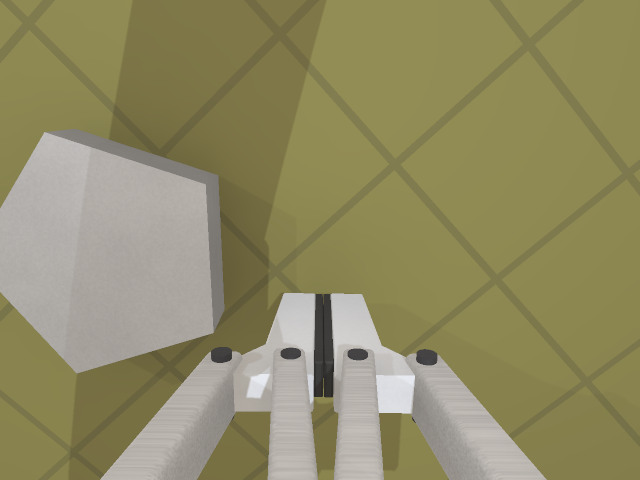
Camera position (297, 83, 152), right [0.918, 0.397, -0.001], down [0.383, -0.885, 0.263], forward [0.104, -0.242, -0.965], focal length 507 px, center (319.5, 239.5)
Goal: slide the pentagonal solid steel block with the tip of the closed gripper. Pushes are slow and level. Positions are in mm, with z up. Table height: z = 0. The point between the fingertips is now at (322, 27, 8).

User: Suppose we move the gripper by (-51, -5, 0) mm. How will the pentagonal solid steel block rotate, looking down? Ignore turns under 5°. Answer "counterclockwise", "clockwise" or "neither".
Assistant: neither

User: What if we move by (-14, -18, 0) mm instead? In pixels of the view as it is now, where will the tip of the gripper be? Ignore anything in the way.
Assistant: (257, 341)

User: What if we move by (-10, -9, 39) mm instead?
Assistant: (270, 390)

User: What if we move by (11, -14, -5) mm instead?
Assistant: (337, 351)
